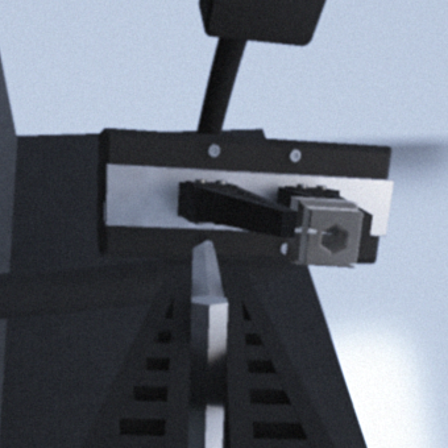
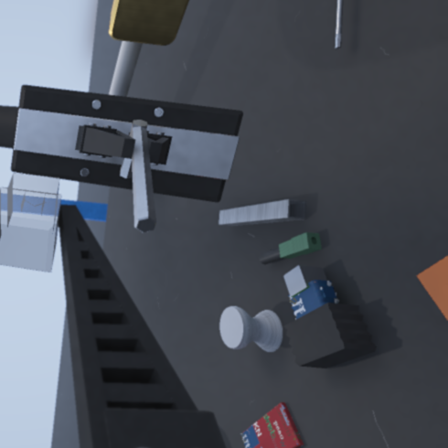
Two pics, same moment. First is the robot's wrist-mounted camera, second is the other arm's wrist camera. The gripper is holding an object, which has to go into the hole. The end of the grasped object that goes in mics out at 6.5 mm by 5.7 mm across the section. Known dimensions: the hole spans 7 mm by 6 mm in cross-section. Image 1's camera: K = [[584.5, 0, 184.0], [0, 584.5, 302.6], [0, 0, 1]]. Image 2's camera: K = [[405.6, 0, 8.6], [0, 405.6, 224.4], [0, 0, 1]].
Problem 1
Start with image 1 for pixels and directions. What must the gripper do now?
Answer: Turn the object 2.1 degrees clockwise, as seen from its tail end. Shift the object 34.2 mm to the right and 4.2 mm toward the top of the picture. Then slide it straight in.
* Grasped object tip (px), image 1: [203, 254]
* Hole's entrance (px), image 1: [333, 239]
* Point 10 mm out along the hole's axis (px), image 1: [342, 244]
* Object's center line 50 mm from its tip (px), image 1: [207, 299]
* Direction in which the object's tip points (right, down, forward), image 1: [0.02, -0.25, 0.97]
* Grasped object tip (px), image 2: [145, 225]
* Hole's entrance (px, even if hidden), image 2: [35, 195]
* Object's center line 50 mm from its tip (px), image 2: [139, 145]
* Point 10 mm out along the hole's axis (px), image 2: [40, 177]
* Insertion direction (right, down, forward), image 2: [-0.21, 0.63, -0.75]
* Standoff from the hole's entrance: 0.2 mm
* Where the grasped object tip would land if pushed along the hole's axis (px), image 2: [145, 225]
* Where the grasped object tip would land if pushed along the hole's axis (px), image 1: [203, 254]

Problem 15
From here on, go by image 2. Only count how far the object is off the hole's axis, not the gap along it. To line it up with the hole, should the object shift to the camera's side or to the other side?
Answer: the camera's side
